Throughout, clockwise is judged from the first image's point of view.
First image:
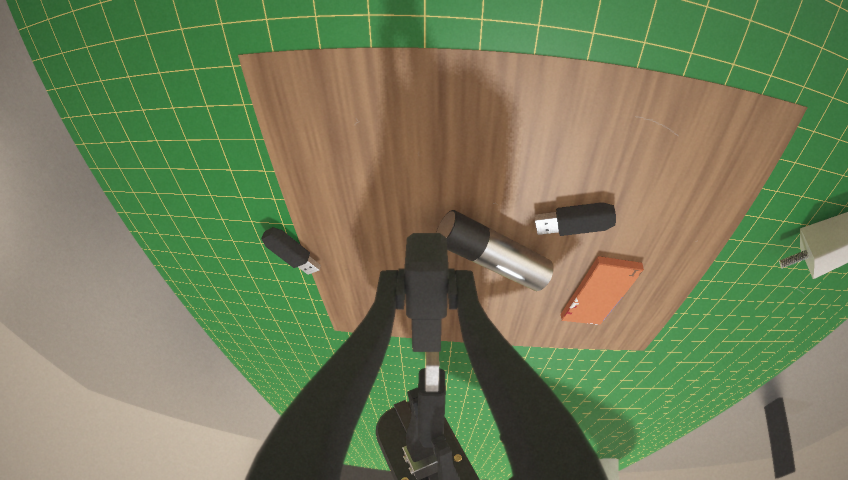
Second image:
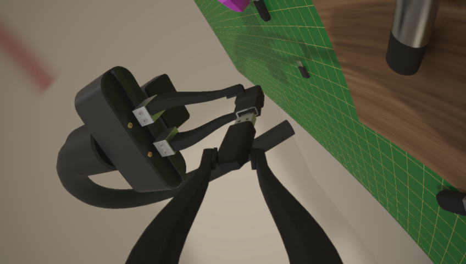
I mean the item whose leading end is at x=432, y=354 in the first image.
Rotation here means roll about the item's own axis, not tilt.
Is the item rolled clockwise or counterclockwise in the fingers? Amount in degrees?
26° clockwise
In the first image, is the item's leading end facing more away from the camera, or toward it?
toward
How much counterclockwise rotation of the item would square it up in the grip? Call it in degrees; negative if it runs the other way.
26
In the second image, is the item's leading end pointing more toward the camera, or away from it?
away
